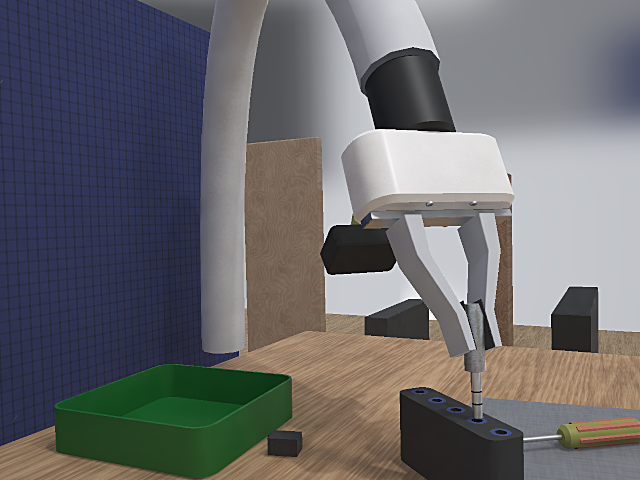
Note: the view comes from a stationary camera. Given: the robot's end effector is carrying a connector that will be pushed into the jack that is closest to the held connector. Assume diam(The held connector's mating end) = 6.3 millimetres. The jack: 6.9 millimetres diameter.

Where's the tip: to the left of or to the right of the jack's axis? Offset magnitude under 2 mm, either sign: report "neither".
neither
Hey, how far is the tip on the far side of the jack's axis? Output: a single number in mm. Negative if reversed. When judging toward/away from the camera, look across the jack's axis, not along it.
-0.7
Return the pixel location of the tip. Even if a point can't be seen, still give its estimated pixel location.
(478, 418)
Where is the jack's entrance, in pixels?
(477, 420)
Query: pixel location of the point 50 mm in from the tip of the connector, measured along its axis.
(473, 337)
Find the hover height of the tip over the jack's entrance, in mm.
1.4 mm
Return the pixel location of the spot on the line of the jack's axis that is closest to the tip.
(477, 418)
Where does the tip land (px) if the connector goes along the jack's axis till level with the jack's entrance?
(478, 420)
